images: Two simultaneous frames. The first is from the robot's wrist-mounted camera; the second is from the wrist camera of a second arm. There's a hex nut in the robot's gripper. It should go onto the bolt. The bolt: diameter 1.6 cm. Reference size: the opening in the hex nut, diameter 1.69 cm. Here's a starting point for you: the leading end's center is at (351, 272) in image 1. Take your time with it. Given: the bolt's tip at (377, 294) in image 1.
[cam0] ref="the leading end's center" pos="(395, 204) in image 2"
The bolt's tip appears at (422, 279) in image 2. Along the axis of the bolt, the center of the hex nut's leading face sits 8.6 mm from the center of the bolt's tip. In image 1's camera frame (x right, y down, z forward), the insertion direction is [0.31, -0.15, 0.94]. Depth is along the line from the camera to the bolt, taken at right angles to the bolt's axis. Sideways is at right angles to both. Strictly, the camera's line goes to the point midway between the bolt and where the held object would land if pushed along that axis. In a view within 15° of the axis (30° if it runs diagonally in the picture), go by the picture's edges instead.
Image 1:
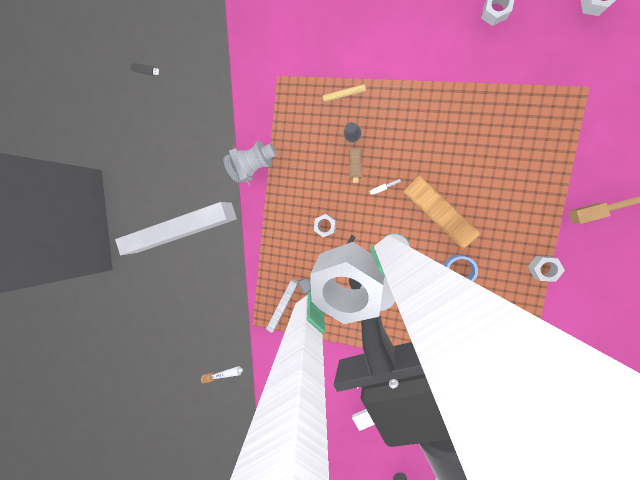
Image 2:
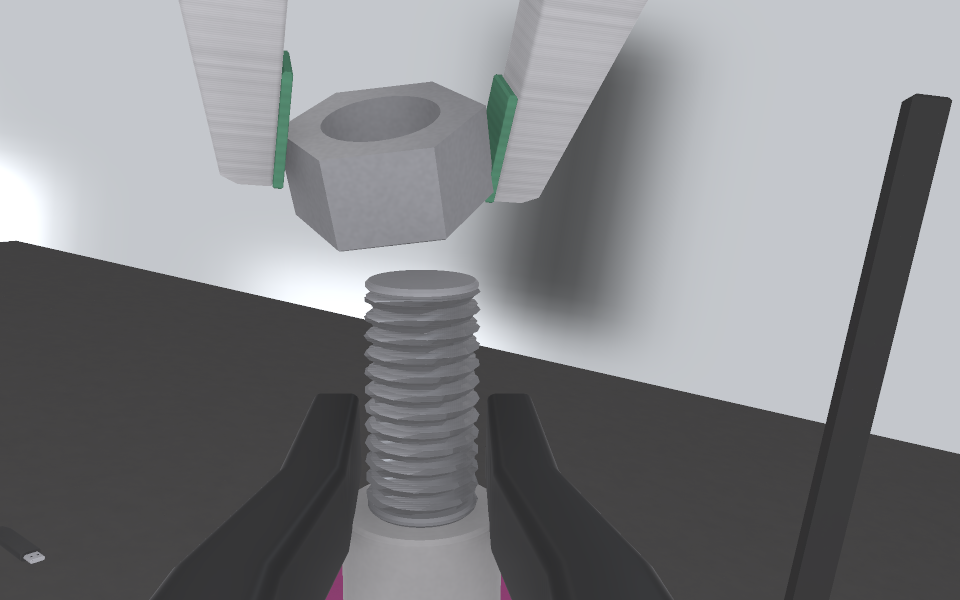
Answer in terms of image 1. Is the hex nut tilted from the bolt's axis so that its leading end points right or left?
left
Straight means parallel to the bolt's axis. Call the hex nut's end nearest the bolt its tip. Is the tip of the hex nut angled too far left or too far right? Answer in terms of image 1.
Too far left
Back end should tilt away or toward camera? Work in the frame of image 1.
toward
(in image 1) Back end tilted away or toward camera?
away
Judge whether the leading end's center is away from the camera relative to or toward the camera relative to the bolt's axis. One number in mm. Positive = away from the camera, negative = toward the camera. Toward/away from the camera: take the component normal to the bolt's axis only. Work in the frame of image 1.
-5
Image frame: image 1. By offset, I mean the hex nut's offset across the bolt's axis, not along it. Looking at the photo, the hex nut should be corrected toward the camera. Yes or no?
No
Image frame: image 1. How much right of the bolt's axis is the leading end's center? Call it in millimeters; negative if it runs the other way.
-13
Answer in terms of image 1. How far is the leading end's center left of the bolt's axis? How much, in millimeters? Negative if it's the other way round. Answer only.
13
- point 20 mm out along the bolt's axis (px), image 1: (370, 312)
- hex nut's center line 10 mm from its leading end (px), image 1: (346, 289)
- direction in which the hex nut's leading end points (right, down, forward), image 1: [0.26, -0.50, 0.82]
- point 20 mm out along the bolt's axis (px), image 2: (422, 128)
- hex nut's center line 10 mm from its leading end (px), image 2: (384, 141)
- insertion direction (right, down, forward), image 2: [-0.01, 0.98, 0.21]
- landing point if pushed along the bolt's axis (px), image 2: (395, 262)
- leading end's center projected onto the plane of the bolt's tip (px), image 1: (355, 267)
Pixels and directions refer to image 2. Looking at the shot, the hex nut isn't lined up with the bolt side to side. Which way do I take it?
Right
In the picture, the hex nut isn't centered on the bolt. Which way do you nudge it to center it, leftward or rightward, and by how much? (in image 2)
Rightward, 4 mm
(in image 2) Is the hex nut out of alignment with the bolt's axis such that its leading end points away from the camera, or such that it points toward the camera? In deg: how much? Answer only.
20° away
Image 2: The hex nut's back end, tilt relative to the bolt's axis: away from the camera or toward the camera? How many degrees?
20° toward
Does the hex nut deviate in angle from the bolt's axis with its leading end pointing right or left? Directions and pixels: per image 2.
right
